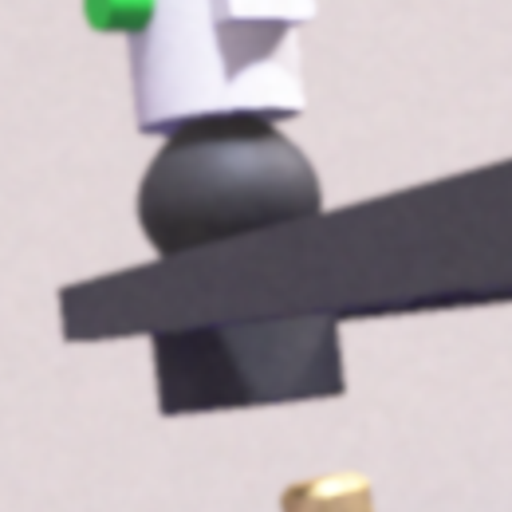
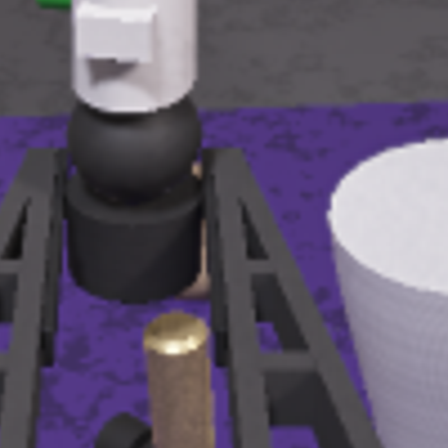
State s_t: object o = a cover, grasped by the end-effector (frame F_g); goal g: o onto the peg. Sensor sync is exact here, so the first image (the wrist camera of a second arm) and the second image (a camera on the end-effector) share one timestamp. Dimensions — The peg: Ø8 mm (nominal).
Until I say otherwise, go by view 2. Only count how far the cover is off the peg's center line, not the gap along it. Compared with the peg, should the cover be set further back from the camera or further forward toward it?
Further forward
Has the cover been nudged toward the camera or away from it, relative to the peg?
Away from it
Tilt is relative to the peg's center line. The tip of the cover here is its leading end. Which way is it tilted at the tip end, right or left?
left
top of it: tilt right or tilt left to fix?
left
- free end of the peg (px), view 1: (322, 479)
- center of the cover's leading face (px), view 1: (254, 406)
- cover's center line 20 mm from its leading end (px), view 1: (227, 182)
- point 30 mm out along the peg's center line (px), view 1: (271, 147)
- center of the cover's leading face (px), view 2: (134, 267)
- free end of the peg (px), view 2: (174, 327)
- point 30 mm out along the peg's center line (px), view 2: (157, 113)
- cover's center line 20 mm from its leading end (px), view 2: (134, 121)
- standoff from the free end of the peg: 7.5 mm
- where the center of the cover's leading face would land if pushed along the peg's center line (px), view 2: (139, 317)
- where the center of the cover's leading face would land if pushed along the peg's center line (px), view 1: (267, 490)
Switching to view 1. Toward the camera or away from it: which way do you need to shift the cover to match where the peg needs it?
Away
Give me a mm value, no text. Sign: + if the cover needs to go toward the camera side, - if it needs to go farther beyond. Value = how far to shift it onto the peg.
-1.2
